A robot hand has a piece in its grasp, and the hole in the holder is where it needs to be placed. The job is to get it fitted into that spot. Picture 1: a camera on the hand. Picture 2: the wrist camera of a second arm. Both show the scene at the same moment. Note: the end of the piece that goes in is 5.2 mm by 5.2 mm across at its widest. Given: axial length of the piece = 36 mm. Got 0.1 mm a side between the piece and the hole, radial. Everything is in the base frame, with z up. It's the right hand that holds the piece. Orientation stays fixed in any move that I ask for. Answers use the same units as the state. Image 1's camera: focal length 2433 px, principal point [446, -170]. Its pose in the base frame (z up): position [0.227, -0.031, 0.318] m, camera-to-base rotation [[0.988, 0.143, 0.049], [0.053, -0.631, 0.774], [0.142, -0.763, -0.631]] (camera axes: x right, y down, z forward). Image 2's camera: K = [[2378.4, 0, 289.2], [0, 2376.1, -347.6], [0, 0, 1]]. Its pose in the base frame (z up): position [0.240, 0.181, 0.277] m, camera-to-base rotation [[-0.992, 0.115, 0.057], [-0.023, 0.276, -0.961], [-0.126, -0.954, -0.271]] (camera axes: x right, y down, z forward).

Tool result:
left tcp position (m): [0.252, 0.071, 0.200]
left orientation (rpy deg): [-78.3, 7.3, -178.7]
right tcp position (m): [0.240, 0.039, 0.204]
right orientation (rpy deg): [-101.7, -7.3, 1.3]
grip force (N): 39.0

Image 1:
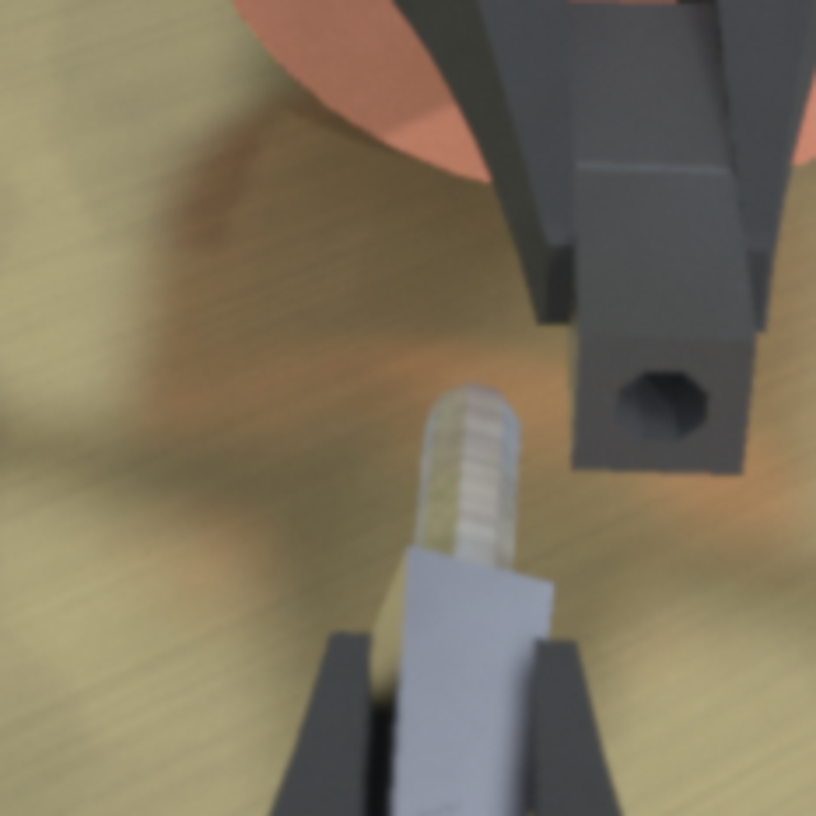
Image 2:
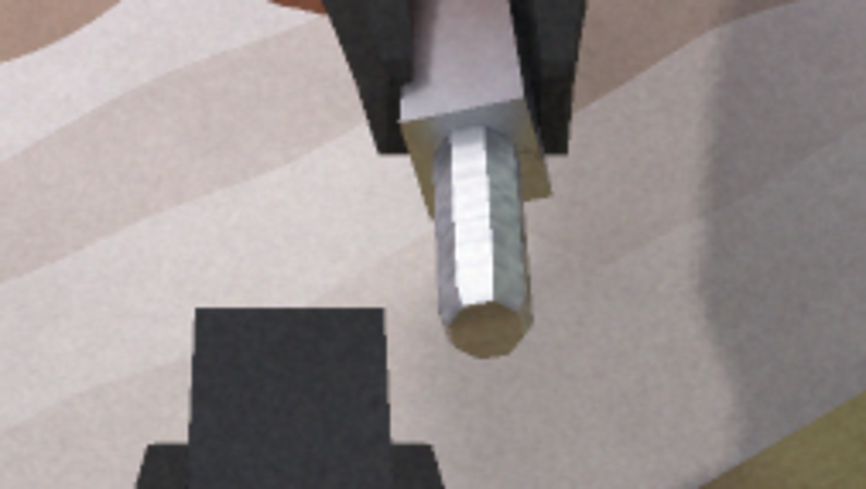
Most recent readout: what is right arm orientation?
[-101.7, -7.3, 1.3]

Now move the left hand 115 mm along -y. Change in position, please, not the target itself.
[0.000, -0.115, 0.000]

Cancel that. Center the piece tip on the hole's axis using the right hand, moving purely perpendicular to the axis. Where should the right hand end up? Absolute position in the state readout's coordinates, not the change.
[0.251, 0.039, 0.204]
